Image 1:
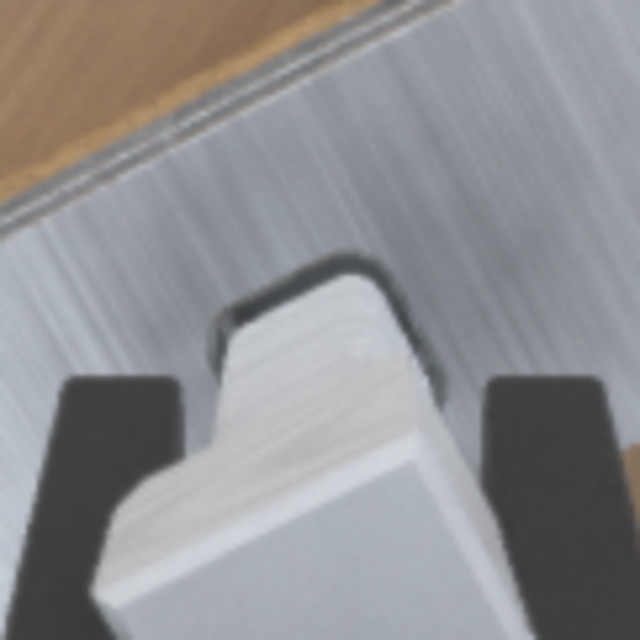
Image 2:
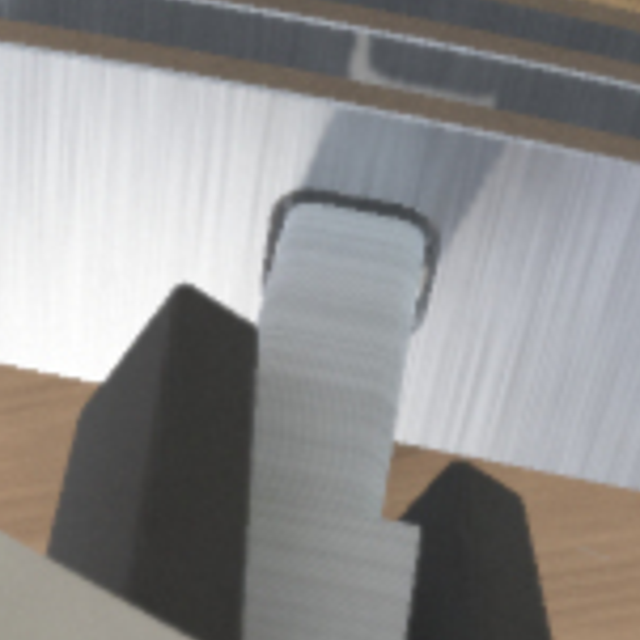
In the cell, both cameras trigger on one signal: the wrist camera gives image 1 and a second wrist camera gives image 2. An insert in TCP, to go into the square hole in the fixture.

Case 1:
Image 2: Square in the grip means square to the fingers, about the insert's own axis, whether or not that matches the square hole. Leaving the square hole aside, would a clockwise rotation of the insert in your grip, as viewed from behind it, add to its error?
No
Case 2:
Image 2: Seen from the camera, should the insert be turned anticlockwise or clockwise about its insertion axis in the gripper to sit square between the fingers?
Clockwise
